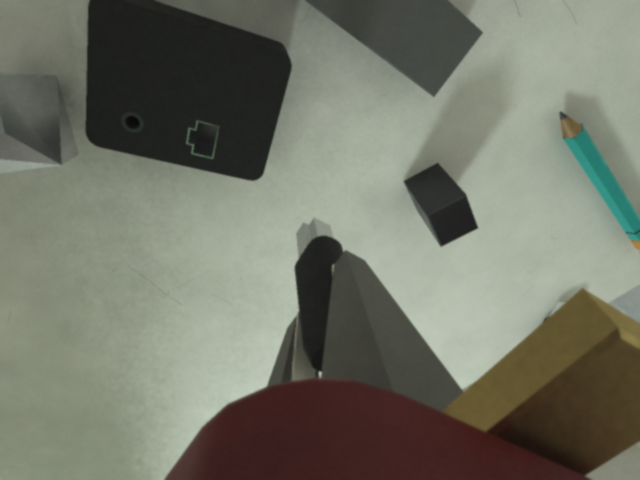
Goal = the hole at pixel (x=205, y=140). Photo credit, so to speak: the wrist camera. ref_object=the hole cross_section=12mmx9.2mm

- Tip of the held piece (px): [313, 234]
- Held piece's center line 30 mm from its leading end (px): [323, 287]
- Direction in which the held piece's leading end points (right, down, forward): [-0.12, -0.53, 0.84]
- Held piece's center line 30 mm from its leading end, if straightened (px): [326, 291]
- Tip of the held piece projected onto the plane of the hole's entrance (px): [303, 193]
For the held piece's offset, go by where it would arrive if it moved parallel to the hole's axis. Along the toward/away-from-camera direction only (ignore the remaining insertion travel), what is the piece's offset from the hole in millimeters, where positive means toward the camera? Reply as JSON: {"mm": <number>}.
{"mm": -22.9}
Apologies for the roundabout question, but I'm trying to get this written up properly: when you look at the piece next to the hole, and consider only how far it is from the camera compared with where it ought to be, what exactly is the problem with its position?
It's too far from the camera
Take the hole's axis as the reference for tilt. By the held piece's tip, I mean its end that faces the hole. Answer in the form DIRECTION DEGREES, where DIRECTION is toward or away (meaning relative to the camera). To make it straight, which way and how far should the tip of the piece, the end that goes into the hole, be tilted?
toward 3
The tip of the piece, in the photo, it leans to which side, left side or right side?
right
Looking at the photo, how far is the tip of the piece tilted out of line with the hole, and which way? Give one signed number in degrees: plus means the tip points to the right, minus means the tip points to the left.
2°
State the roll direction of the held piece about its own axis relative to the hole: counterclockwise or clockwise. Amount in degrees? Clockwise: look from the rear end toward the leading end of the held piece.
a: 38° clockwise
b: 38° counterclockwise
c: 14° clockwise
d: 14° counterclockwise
c
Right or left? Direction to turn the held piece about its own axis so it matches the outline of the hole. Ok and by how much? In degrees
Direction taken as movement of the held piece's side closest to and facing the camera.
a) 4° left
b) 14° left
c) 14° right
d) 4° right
b
